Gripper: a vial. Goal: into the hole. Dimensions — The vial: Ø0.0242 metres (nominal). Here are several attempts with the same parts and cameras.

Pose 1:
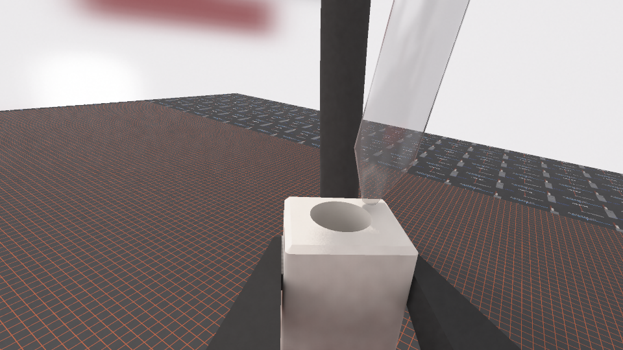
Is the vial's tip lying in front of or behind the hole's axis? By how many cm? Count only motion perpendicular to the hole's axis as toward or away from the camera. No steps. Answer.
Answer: Behind, 1.19 cm

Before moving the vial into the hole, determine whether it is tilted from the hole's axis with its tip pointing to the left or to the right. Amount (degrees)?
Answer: Left, 7 degrees

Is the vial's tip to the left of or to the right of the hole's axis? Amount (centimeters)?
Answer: Right, 1.06 cm

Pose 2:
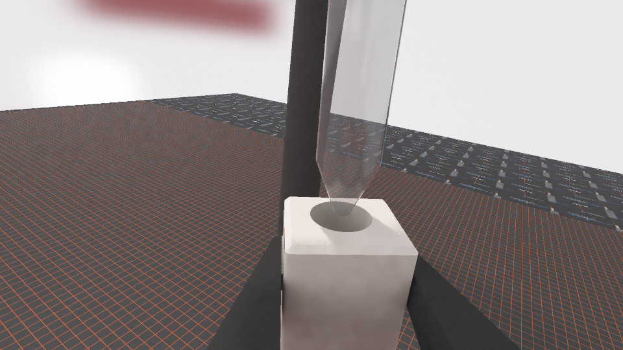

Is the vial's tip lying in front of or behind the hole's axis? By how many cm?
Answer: Behind, 0.01 cm

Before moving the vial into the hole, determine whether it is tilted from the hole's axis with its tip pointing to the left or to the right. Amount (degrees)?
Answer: 0 degrees

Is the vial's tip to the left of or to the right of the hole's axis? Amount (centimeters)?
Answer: Right, 0.02 cm

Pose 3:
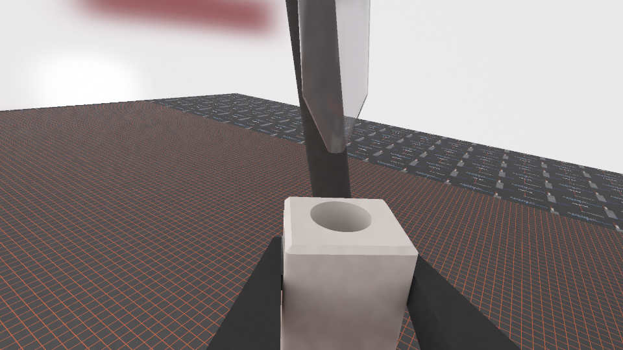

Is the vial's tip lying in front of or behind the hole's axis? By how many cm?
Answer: Behind, 0.76 cm

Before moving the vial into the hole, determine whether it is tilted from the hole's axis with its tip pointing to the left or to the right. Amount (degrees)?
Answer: Right, 6 degrees

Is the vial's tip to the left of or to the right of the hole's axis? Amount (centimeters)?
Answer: Left, 0.48 cm

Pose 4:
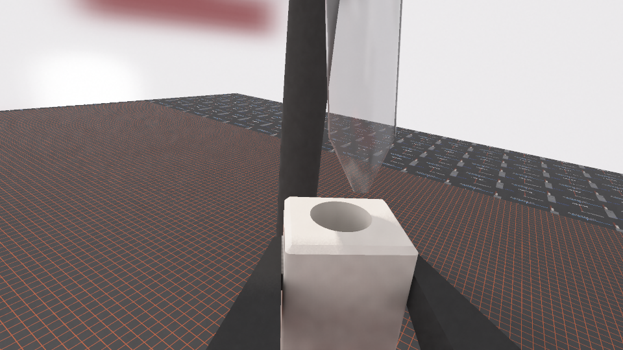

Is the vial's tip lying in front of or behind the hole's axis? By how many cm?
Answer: Behind, 0.18 cm

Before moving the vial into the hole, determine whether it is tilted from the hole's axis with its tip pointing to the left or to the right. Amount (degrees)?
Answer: Right, 7 degrees

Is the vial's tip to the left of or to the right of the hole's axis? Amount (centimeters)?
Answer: Right, 0.64 cm

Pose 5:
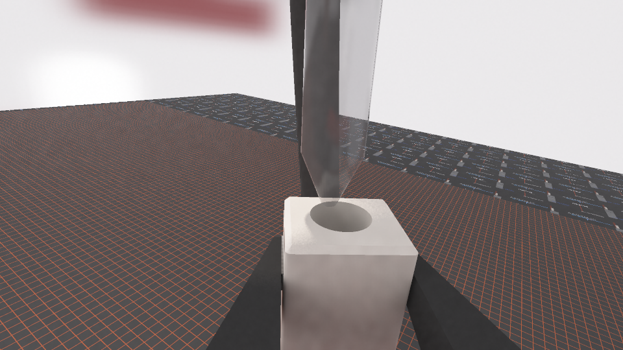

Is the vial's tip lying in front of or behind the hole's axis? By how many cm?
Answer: Behind, 0.29 cm

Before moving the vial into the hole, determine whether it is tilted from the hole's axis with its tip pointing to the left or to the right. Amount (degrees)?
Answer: Right, 1 degree

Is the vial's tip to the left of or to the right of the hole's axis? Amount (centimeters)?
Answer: Left, 0.54 cm
